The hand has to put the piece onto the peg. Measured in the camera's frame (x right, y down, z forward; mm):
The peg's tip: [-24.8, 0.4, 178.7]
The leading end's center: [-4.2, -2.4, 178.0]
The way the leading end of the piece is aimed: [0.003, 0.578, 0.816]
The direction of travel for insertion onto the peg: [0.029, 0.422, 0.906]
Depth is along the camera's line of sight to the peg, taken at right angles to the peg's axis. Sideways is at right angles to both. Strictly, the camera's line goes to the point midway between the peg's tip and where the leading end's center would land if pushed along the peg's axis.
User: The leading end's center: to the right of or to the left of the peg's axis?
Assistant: right
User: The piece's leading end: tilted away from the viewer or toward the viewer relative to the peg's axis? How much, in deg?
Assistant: toward, 10°
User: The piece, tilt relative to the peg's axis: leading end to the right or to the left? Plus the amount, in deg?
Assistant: left, 4°
